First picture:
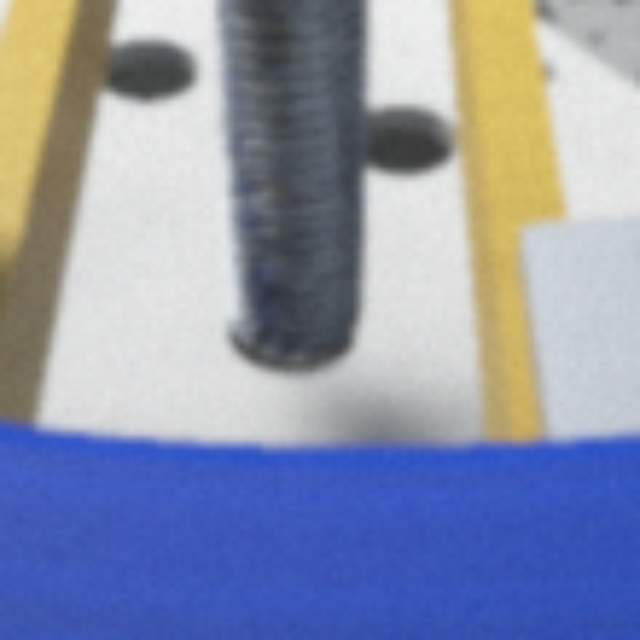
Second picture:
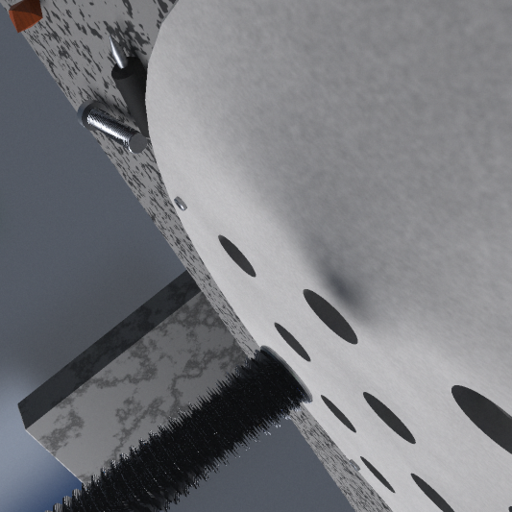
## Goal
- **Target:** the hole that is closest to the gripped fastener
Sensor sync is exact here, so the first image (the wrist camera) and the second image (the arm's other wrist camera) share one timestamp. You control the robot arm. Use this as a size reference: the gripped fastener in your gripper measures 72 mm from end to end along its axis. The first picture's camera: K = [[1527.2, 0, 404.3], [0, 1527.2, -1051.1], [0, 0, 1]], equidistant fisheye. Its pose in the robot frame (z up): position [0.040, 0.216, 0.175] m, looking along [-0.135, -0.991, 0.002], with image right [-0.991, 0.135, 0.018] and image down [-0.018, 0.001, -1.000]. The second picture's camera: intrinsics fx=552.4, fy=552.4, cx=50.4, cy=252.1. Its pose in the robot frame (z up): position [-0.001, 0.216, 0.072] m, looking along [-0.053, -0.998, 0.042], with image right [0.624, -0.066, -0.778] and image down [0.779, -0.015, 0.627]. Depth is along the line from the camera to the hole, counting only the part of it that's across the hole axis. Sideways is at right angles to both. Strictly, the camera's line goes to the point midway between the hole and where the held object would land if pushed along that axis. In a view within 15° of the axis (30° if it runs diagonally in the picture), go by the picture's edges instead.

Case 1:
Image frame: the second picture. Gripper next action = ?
Move the gripped fastener 3 mm toward the top of the picture and 8 mm to the far side. Then guide it straight in.
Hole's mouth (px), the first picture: (292, 328)
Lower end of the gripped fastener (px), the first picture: (295, 312)
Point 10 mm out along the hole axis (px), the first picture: (290, 269)
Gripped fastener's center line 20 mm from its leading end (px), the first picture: (293, 172)
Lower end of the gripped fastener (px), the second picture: (288, 371)
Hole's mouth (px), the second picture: (329, 316)
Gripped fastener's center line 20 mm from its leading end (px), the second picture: (193, 444)
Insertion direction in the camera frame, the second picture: [0.78, -0.63, -0.04]
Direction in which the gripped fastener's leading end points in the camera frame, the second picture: [0.78, -0.62, -0.04]
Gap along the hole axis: 13 mm
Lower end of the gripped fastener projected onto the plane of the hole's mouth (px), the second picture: (352, 321)
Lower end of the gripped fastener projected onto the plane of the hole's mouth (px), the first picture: (298, 391)

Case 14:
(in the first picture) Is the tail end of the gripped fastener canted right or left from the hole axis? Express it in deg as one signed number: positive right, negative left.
0

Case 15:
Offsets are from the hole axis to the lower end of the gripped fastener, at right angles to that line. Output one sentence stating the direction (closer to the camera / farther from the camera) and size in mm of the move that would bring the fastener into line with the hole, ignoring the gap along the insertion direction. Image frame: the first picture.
Move it 9 mm farther from the camera.
